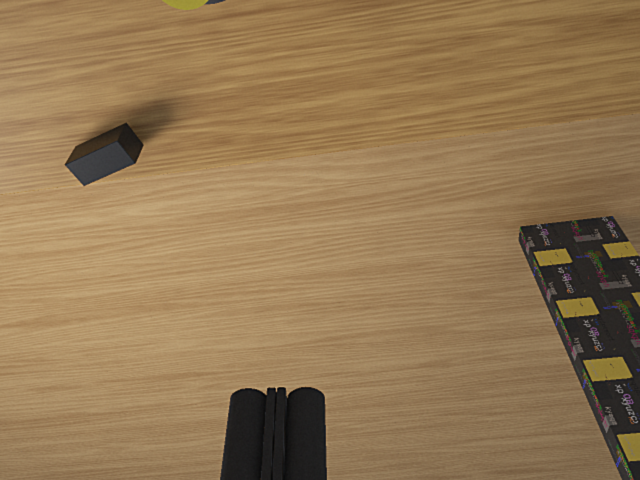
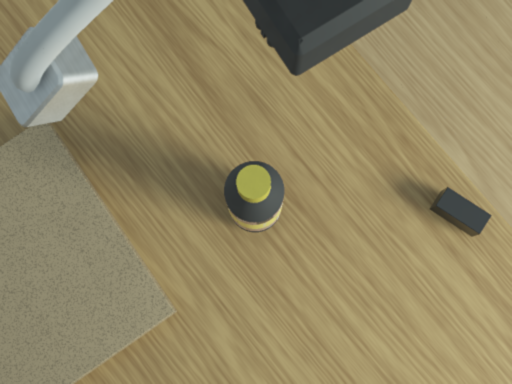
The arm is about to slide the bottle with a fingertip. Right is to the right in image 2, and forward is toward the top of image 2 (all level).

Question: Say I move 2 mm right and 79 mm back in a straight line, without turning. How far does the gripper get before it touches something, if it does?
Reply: All the way
